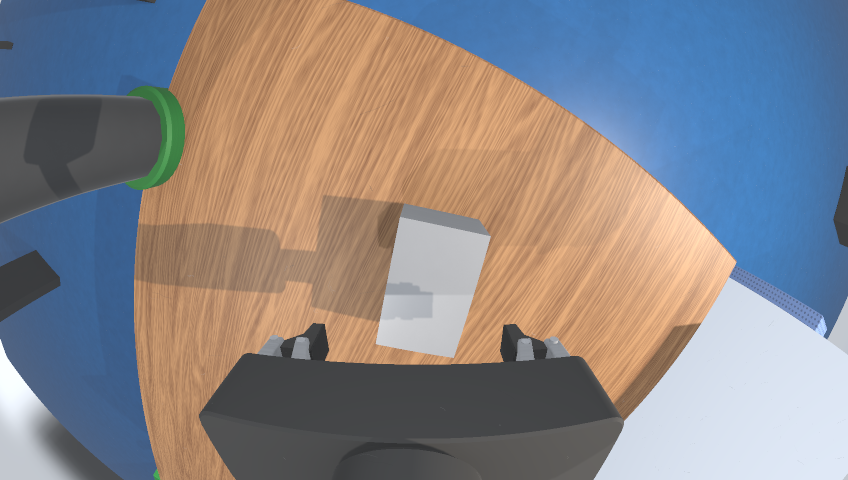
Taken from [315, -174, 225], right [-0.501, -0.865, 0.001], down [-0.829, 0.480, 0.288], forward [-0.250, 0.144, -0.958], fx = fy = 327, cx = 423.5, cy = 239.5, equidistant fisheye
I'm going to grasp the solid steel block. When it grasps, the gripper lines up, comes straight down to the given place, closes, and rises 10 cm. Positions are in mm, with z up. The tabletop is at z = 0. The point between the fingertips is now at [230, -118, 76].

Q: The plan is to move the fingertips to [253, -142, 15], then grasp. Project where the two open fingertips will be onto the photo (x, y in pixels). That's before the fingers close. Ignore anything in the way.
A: [358, 249] and [499, 249]

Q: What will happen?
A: It swings in the fingers, since they grip too far from its center of mass.

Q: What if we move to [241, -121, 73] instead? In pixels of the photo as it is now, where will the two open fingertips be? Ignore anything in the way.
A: [321, 318] and [497, 319]

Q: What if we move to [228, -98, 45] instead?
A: [318, 324] and [464, 327]

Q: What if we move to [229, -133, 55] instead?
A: [356, 310] and [517, 309]
